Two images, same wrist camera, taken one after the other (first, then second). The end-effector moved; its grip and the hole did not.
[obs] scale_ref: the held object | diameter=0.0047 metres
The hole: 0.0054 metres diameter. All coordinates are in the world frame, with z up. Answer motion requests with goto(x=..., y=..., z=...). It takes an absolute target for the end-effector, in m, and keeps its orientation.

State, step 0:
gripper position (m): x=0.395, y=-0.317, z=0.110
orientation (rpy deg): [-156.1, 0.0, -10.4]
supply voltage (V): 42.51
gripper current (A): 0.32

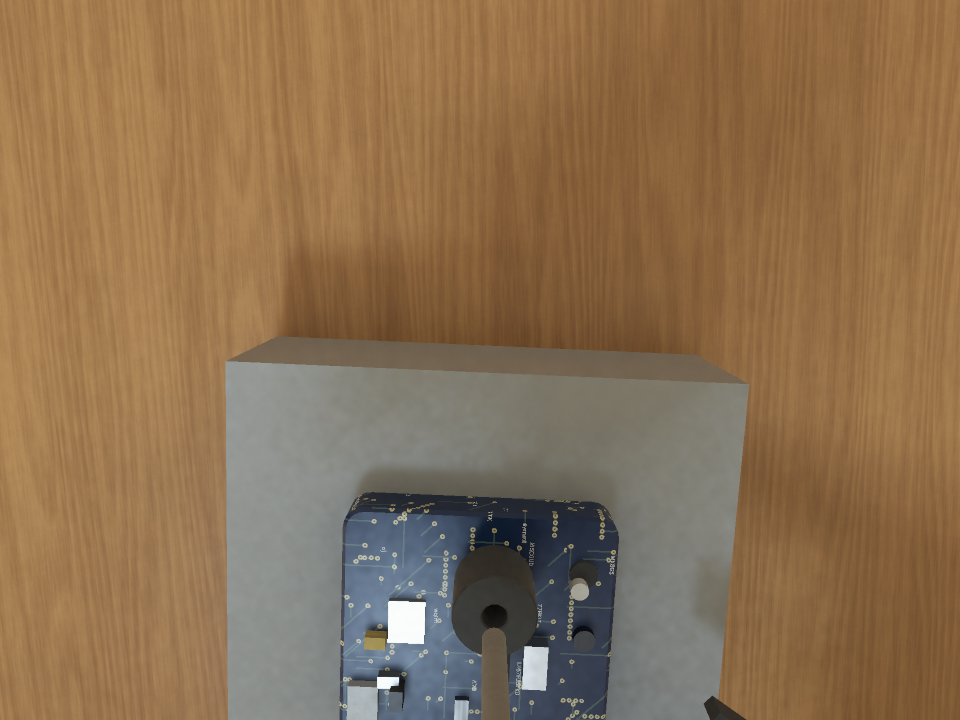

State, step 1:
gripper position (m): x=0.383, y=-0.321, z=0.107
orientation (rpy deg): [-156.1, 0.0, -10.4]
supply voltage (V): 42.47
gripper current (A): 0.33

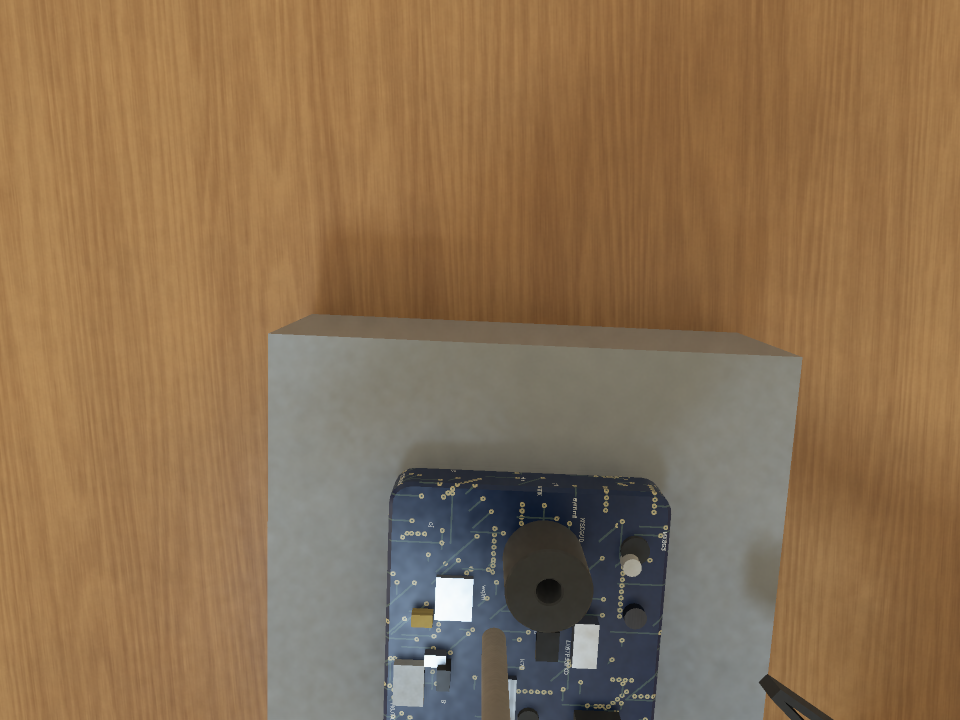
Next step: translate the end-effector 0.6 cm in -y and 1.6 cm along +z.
goto(x=0.383, y=-0.327, z=0.123)
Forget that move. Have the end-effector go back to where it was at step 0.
goto(x=0.395, y=-0.317, z=0.110)
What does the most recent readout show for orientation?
[-156.1, 0.0, -10.4]
